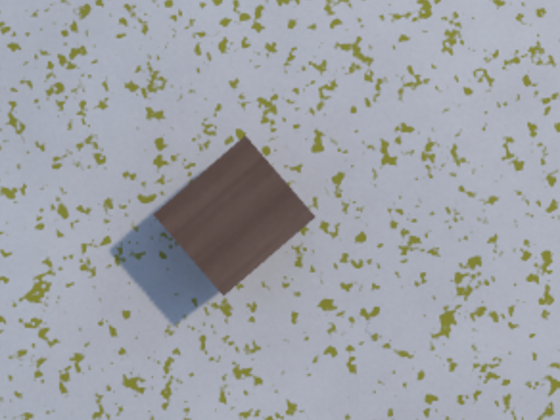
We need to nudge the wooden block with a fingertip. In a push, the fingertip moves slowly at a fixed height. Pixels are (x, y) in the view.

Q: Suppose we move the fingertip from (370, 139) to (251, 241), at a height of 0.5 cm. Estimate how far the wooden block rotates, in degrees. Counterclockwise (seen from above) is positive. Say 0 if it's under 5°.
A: -57
